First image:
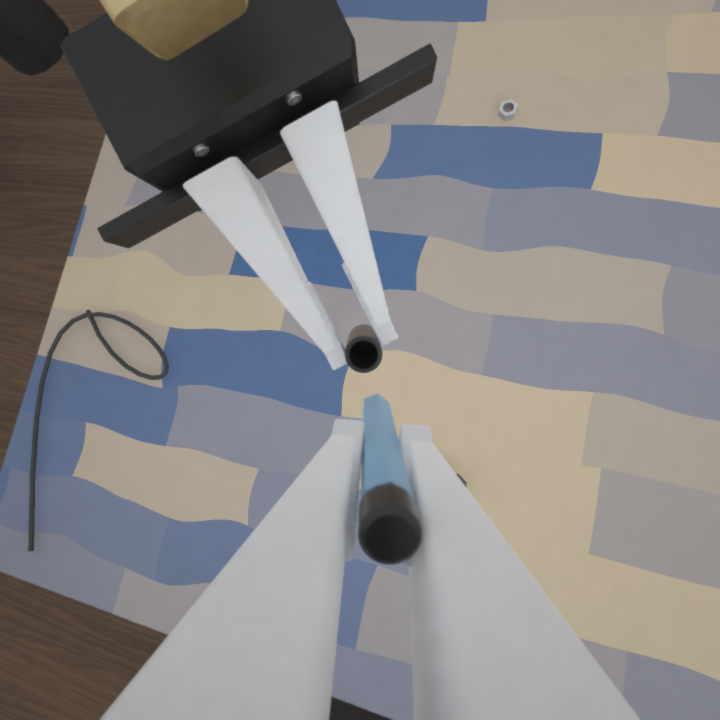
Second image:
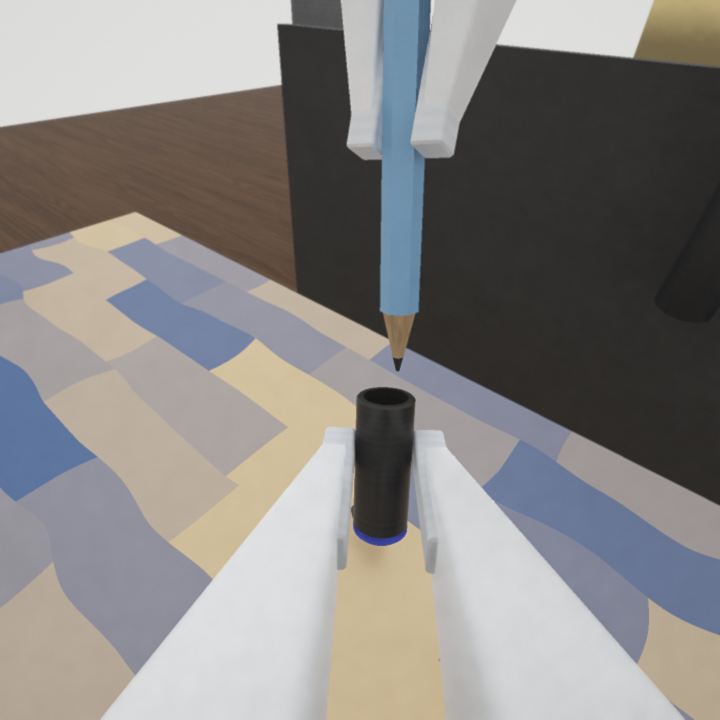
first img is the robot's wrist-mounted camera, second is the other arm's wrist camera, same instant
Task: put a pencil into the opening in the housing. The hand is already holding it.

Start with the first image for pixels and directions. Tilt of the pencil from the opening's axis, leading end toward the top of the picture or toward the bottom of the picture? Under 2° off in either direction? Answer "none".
Down
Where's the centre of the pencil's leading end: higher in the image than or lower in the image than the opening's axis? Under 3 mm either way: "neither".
Lower
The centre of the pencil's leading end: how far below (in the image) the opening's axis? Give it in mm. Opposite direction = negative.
15
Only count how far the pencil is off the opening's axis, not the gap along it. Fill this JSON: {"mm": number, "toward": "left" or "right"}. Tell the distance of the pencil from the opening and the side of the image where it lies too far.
{"mm": 4, "toward": "right"}
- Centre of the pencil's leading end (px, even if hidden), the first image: [374, 396]
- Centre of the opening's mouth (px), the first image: [363, 354]
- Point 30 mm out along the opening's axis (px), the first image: [363, 374]
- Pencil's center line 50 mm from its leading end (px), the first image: [379, 442]
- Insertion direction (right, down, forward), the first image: [0.01, -0.20, 0.98]
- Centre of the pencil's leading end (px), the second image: [397, 370]
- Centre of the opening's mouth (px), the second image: [386, 396]
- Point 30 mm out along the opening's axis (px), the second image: [392, 258]
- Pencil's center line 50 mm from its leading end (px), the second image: [403, 154]
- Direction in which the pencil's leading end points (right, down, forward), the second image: [0.00, 0.94, 0.33]
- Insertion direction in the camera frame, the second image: [-0.03, 0.96, 0.28]
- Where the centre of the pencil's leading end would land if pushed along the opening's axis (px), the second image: [397, 376]
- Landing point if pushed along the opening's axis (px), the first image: [374, 395]
